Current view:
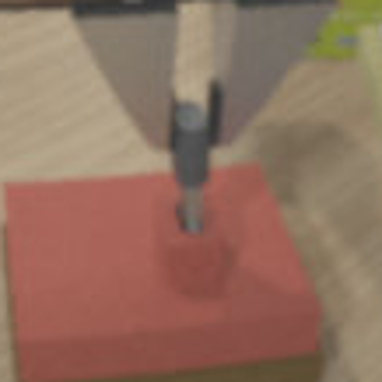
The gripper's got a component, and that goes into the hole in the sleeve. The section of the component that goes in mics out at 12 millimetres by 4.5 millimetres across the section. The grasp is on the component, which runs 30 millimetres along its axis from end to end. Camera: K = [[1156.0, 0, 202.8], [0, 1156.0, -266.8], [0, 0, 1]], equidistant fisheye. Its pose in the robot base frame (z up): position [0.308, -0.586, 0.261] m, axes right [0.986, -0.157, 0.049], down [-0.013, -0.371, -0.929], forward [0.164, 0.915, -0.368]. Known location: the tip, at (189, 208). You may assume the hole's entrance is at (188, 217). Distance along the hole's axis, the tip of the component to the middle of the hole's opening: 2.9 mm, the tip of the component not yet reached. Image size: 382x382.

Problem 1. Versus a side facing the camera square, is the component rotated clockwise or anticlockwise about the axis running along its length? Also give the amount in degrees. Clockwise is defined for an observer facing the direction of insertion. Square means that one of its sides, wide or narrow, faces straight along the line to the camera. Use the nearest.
Hard to tell from this view: somewhere between 13° clockwise and 17° anticlockwise. A closer look or another angle would help.

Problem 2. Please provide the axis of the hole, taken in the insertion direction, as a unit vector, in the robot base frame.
[0.00, -0.13, -0.99]

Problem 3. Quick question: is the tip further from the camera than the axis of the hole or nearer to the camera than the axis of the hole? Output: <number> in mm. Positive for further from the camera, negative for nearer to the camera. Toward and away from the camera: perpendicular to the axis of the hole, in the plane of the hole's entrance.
+0.1

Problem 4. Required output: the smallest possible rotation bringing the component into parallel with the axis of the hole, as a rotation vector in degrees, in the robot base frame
[1, 0, 0]

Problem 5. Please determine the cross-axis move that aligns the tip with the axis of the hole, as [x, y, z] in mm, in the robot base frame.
[-0.1, 0.0, 0.0]

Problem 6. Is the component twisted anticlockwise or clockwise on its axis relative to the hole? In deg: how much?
Hard to tell from this view: somewhere between 22° clockwise and 8° anticlockwise. A closer look or another angle would help.

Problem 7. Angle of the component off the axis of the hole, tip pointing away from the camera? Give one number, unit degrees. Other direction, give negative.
-1

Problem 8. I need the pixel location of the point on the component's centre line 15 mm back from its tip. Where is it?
(189, 162)

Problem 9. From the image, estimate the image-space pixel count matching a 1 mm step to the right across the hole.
3.8

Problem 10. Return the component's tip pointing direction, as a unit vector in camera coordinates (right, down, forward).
[-0.01, 0.98, 0.22]

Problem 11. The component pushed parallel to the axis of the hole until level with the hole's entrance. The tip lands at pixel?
(188, 217)
